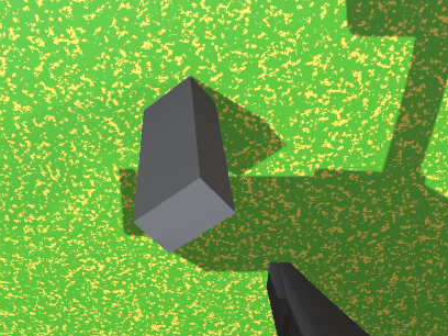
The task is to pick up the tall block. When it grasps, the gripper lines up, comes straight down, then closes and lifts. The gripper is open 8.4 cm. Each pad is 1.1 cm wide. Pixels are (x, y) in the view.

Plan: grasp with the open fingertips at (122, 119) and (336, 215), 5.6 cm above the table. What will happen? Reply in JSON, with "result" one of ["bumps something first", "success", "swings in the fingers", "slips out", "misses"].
{"result": "slips out"}
